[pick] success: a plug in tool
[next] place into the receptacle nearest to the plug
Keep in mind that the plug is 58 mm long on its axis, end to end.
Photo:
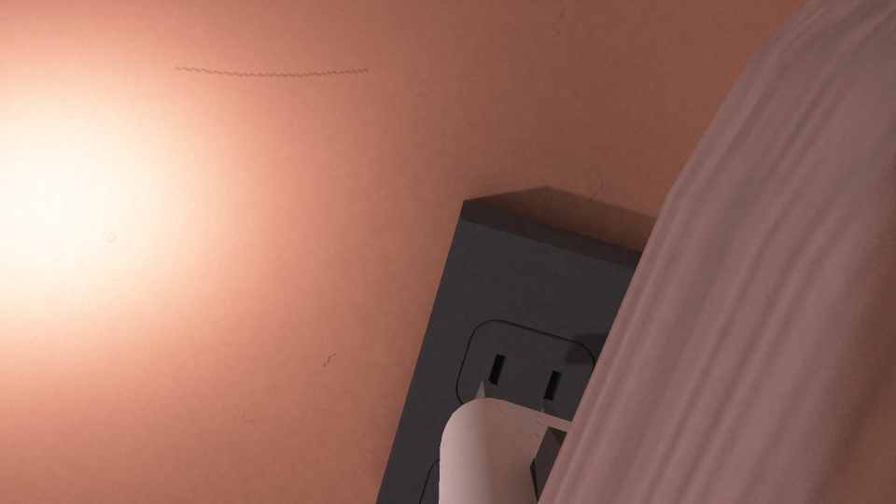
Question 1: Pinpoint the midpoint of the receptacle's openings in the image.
(524, 377)
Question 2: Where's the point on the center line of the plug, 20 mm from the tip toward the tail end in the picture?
(522, 457)
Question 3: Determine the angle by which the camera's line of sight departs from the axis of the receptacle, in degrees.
23
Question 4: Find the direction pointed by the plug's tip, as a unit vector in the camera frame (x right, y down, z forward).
[0.00, -0.24, 0.97]
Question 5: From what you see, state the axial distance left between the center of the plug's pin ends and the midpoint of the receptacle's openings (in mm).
18.9
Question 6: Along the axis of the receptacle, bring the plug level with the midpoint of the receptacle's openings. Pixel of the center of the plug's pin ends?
(509, 366)
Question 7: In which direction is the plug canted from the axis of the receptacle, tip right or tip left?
Left
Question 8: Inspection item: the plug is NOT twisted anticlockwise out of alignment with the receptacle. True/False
True
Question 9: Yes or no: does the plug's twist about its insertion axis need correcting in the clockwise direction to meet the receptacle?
No
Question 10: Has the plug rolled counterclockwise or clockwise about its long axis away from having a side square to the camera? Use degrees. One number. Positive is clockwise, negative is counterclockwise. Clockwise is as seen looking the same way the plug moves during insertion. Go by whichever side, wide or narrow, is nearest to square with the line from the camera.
+30
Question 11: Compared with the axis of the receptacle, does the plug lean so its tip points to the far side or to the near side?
Near side
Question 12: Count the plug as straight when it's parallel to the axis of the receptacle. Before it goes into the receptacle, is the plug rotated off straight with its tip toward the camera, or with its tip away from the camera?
It's rotated with its tip toward the camera.
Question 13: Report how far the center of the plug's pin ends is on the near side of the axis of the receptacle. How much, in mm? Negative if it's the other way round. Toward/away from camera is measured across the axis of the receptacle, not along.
+2.9
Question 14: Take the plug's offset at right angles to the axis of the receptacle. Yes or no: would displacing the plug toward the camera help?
No
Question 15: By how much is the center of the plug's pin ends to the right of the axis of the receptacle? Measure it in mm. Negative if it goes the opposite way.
-3.0
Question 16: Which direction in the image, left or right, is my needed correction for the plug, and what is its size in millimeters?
Right, 3.0 mm
